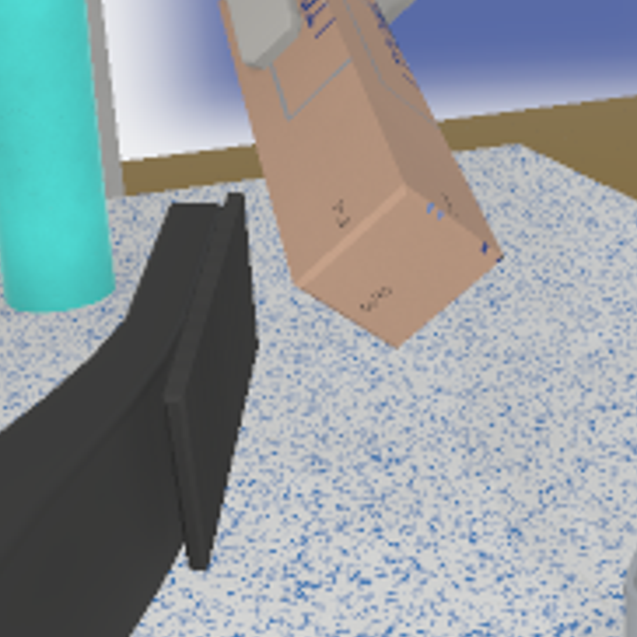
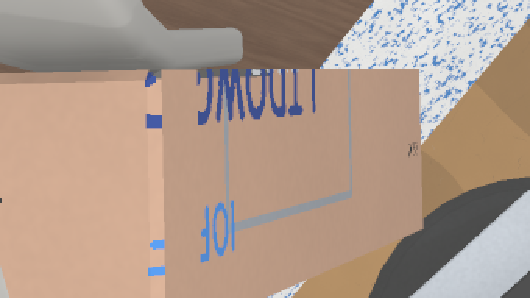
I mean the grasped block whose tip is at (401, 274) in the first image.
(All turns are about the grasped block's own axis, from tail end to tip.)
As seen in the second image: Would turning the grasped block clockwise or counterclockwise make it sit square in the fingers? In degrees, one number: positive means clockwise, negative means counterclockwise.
0
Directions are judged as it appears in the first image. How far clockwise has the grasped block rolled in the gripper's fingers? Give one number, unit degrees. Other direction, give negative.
0
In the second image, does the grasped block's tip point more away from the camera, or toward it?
Away
